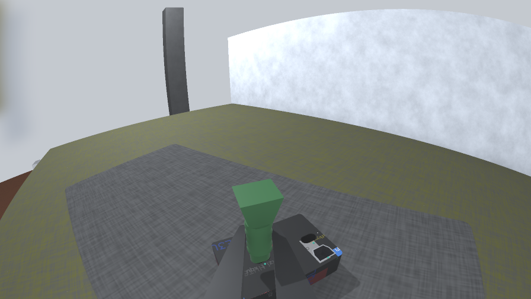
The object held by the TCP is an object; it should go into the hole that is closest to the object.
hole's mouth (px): (261, 258)
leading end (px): (260, 257)
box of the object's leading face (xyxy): [250, 252, 269, 263]
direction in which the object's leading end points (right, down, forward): [0.01, 0.90, 0.43]
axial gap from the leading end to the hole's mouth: 11.5 mm
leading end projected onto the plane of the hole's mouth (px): (260, 265)

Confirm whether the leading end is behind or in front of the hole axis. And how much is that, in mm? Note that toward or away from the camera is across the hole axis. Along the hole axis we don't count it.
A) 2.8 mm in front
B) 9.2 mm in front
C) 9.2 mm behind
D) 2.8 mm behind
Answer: B

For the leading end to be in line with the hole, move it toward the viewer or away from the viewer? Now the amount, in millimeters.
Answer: away, 9.2 mm

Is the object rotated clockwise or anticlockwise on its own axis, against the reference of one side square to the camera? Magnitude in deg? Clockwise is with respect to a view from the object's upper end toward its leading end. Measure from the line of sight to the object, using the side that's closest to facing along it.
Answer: anticlockwise, 16°

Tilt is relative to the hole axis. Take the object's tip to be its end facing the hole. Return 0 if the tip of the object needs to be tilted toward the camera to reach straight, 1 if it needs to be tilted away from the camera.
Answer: 0

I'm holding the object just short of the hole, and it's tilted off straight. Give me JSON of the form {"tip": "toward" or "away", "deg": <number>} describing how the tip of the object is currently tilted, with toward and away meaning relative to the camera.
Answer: {"tip": "away", "deg": 4}

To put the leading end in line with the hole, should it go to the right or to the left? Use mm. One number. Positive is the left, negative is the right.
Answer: -0.8

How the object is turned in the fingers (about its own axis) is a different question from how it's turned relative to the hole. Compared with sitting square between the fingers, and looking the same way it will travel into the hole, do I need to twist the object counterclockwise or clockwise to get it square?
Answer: clockwise

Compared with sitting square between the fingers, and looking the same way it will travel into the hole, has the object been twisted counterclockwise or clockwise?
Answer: counterclockwise

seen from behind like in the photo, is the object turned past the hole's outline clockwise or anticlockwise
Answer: clockwise
